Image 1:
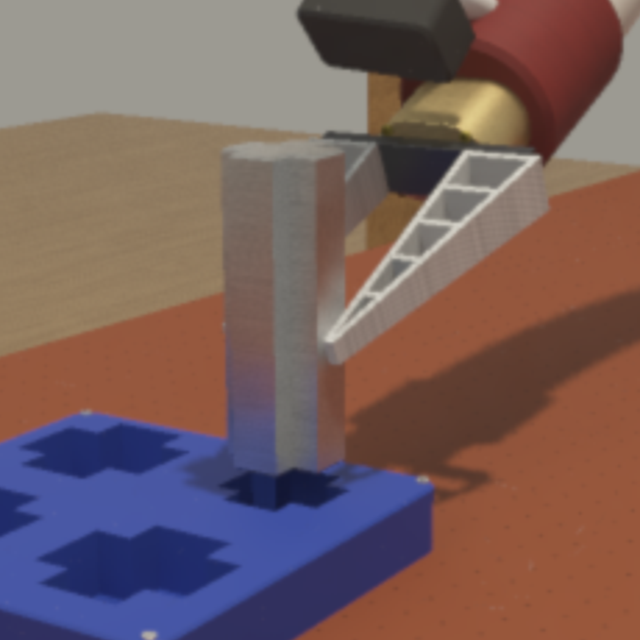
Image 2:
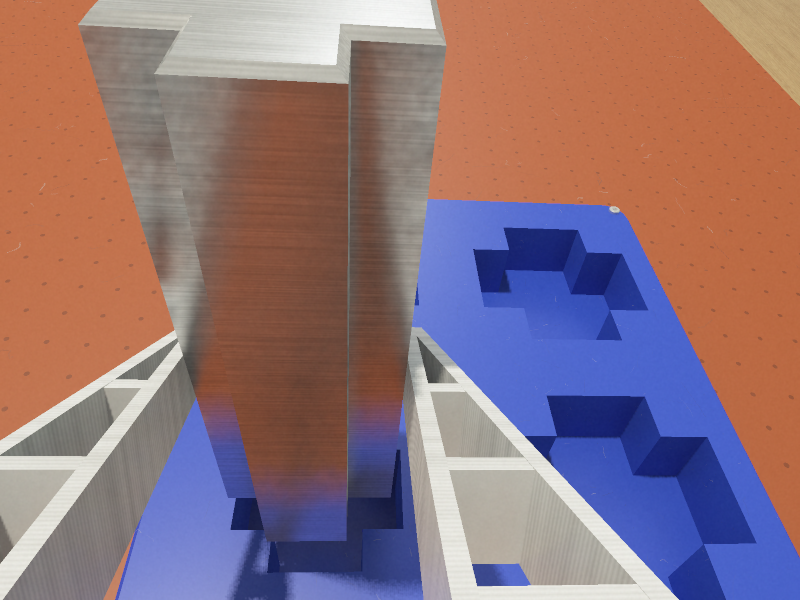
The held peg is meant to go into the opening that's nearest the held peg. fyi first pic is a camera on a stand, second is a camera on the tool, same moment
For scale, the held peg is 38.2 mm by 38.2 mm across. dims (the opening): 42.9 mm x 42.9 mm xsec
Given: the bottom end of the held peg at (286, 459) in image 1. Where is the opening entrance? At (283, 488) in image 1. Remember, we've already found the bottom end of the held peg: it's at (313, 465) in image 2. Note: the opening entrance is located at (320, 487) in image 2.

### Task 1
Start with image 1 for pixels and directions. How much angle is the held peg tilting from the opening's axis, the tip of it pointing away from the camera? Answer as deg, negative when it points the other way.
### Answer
0
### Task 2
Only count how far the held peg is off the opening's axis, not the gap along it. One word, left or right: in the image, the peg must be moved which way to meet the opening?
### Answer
left
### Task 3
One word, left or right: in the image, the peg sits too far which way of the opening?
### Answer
right
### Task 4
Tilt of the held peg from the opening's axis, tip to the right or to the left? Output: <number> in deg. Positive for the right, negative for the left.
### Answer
0
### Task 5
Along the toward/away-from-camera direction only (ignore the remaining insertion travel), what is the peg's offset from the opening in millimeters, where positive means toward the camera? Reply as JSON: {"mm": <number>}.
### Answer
{"mm": 0.9}
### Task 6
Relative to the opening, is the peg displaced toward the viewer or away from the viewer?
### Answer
Toward the viewer
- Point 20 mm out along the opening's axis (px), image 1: (282, 435)
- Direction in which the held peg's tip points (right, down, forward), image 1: [0.01, 0.95, 0.32]
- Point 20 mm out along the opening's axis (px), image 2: (318, 447)
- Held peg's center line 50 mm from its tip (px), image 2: (302, 334)
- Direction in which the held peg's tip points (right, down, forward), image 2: [-0.07, 0.70, 0.71]
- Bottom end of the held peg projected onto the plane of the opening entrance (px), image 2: (314, 487)
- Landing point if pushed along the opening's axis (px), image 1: (286, 489)
